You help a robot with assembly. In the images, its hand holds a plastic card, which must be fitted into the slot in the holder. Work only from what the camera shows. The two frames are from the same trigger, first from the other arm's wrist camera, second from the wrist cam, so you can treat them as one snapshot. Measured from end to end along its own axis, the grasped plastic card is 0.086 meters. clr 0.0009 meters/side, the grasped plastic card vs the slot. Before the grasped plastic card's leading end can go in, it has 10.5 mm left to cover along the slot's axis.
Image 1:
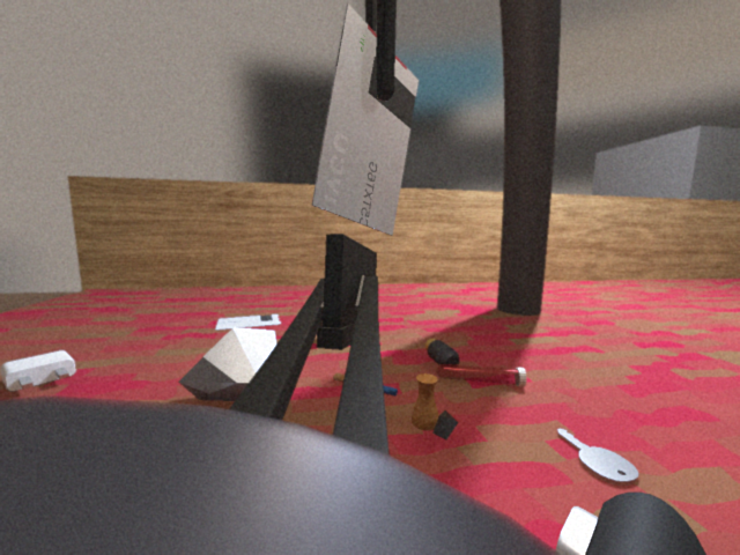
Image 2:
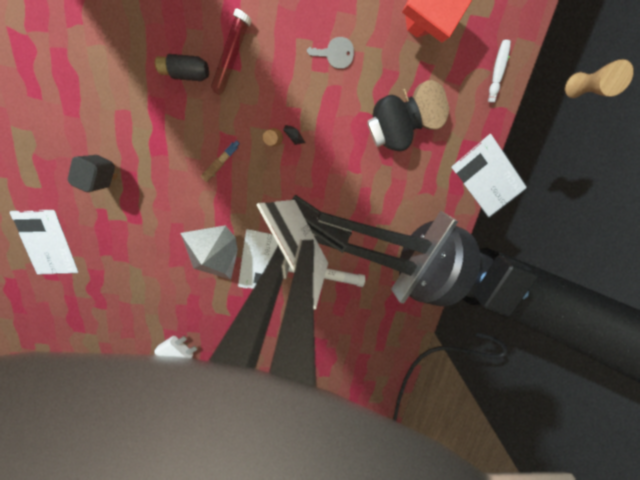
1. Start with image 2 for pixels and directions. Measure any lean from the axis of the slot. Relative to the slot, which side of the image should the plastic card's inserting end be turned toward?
Right

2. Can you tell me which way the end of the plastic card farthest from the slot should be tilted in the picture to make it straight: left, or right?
Left

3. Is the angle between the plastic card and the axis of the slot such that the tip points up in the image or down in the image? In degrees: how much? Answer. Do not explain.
Down, 7.1°

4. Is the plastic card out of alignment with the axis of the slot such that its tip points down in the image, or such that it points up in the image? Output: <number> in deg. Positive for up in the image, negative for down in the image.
-7.1

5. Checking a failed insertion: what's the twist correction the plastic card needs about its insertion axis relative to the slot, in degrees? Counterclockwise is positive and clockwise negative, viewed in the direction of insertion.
28.3°

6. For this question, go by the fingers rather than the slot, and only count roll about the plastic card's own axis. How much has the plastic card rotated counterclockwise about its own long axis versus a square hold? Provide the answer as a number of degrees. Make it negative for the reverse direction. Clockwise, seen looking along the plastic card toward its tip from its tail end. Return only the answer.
+24.0
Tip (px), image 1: (357, 222)
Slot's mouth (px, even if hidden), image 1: (356, 244)
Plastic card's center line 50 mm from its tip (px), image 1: (374, 119)
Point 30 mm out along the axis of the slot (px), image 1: (358, 181)
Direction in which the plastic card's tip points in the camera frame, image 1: [-0.17, 0.99, -0.03]
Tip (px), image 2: (311, 232)
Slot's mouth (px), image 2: (313, 228)
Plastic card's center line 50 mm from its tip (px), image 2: (300, 243)
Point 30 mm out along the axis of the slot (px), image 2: (306, 239)
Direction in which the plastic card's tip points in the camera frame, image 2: [0.10, -0.16, 0.98]
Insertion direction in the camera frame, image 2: [0.15, -0.28, 0.95]
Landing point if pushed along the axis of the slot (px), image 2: (313, 228)
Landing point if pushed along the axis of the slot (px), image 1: (356, 244)
